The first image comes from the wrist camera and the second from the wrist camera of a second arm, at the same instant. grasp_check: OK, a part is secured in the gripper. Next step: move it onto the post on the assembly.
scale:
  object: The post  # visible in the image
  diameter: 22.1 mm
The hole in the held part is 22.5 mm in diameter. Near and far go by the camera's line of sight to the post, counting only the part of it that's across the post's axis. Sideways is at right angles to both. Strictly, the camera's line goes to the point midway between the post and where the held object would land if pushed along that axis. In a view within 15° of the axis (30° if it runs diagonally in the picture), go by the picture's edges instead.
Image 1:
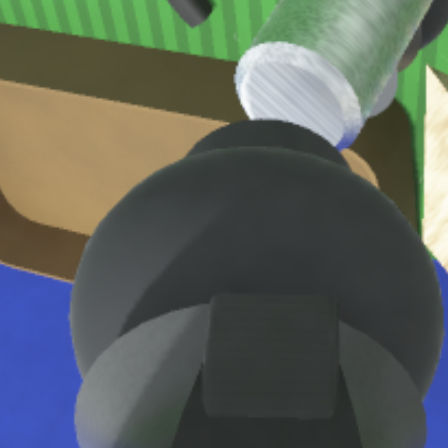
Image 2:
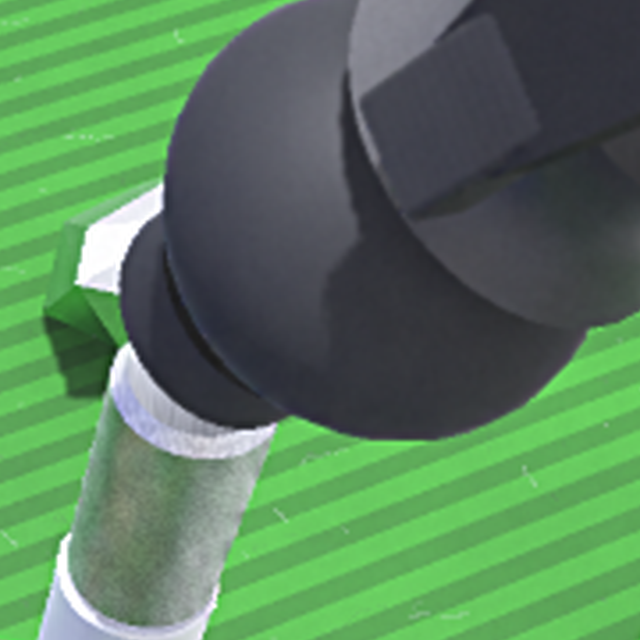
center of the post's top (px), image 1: [292, 109]
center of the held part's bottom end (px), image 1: [265, 202]
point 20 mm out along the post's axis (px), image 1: [238, 197]
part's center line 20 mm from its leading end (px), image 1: [261, 283]
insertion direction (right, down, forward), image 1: [0.40, -0.80, 0.45]
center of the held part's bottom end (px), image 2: [219, 316]
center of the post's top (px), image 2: [200, 378]
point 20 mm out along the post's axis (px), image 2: [232, 275]
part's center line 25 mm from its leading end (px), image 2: [356, 231]
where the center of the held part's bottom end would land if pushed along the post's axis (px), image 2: [192, 403]
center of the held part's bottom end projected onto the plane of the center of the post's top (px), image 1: [309, 128]

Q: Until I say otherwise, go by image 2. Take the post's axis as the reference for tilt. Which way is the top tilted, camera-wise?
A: Toward the camera.

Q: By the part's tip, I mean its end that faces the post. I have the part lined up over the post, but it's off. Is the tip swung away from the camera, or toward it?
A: Away from the camera.

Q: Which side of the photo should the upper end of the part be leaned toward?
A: The left.

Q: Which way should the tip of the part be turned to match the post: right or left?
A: Right

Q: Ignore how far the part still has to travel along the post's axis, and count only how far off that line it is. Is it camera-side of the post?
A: Yes.

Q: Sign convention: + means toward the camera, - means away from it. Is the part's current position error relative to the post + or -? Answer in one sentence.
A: The error is +.

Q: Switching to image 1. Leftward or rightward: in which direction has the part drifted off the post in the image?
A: Rightward

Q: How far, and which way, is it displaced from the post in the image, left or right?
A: 3.9 mm right
